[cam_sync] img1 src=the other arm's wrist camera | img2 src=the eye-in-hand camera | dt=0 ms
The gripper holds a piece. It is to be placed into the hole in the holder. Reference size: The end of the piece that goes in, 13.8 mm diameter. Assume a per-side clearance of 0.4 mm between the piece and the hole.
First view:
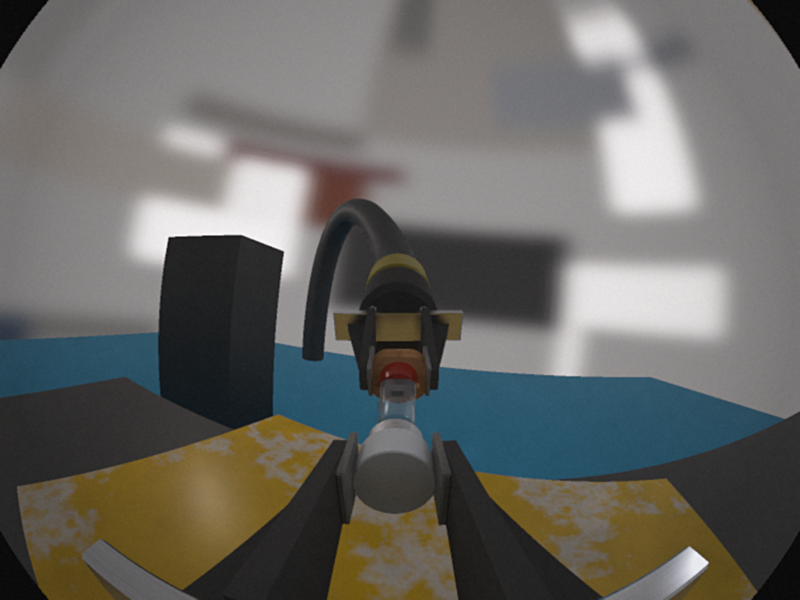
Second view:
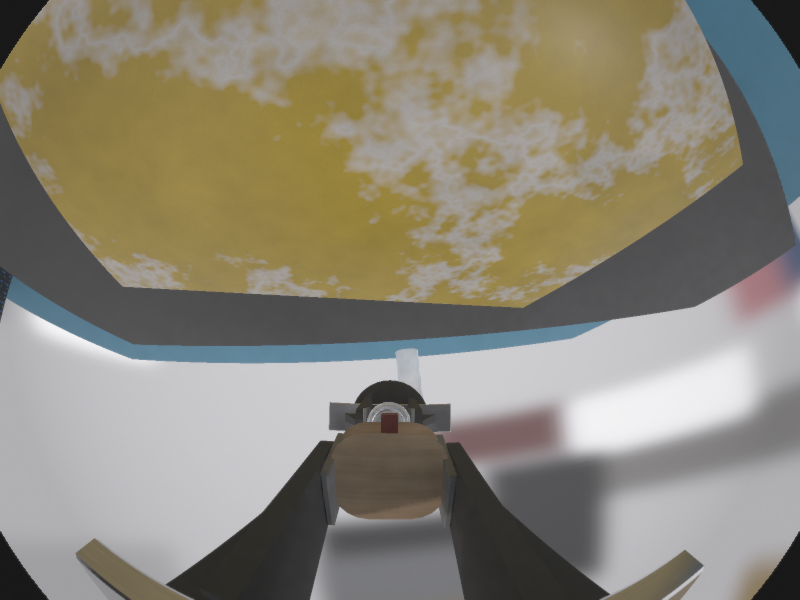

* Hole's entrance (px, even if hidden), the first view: (395, 443)
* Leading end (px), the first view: (396, 428)
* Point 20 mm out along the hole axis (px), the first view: (396, 419)
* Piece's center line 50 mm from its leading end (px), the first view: (399, 372)
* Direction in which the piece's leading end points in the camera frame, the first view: [-0.02, 0.19, -0.98]
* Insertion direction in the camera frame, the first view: [0.00, 0.00, -1.00]
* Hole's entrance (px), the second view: (388, 424)
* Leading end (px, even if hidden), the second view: (388, 426)
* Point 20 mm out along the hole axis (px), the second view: (388, 428)
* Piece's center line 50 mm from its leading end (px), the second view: (389, 476)
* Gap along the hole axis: 12.0 mm
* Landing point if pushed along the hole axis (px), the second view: (388, 424)
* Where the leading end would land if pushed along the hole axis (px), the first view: (395, 443)
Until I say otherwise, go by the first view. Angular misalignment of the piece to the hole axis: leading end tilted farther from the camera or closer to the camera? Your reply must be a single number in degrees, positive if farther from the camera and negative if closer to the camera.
11
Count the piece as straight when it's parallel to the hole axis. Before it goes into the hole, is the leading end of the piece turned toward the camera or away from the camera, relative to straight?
away
